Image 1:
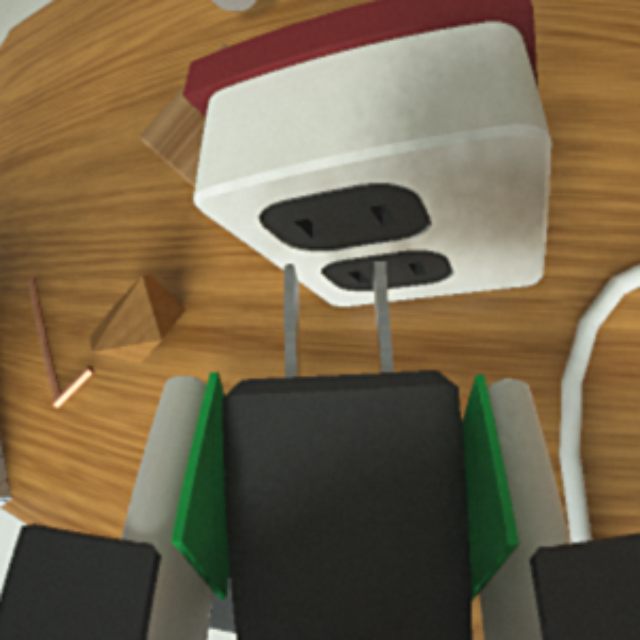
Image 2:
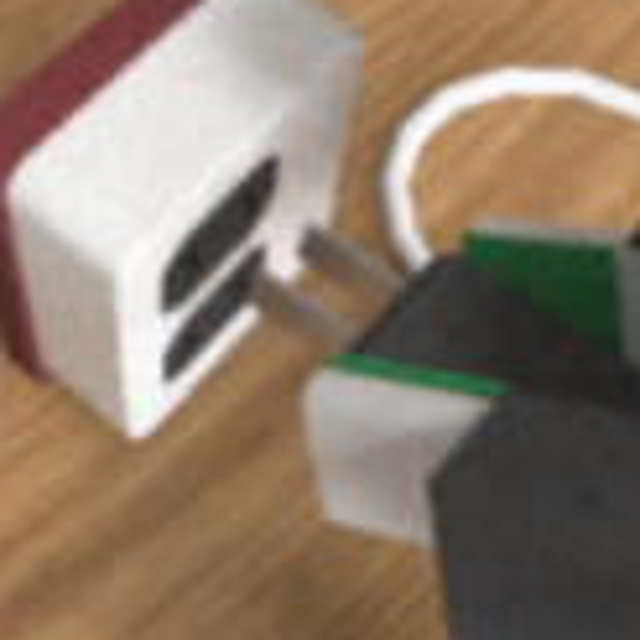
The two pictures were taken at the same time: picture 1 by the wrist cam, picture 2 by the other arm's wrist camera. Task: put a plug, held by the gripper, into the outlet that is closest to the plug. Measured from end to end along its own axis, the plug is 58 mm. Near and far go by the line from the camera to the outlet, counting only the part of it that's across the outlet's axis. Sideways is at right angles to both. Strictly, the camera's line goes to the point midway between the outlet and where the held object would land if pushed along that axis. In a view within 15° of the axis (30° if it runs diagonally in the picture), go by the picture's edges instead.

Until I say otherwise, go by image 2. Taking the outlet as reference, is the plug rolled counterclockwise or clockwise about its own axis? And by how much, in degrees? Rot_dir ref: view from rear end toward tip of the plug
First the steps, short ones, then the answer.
Across its tip, its midline runs from [271, 275] to [283, 243]
Matched to the outlet, that would run from [275, 270] to [279, 248]
So it's rolled about 20° clockwise
Final answer: 20° clockwise
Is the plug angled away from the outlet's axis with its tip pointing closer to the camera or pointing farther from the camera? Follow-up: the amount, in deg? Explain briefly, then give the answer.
If it were straight, the plug would be seen about 76° from end-on
It's seen about 76° from end-on
Its rear end leans 76 - 76 = 0°
Final answer: 0°
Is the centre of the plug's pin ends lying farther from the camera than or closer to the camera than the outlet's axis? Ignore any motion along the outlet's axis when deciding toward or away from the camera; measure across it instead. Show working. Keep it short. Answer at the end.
Image 2: tip at [277, 259], outlet at [220, 236]
Image 1: tip at [335, 269], outlet at [346, 222]
Let g be the gap along the axis, d the offset away from image 2's camera, and s the offset downward in image 2
s ≈ -2.0 mm
In image 2 it looks 8.1 mm out along the axis: 0.96 g + 0.3 d = 8.1
In image 1 it looks -1.7 mm across the axis (right is positive): 0.71 d - 0.71 s = -1.7
Solving: g = 9.8 mm, d = -4.4 mm
Final answer: Closer
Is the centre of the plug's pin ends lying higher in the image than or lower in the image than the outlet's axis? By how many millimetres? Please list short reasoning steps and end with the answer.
Tip at [277, 259], outlet at [220, 236]
Gap along the axis ≈ 9.8 mm
Pushed straight in, it lands at [221, 219]
Its miss has a component of 14.2 px up in the image
Scale that way ≈ 7.23 px/mm
Offset = 14.2 / 7.23 = 2.0 mm
Final answer: 2.0 mm higher
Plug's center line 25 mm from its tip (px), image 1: [343, 444]
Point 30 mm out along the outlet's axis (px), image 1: [349, 411]
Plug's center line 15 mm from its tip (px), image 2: [369, 321]
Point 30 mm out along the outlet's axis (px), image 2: [393, 361]
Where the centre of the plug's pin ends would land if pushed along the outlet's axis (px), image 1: [334, 209]
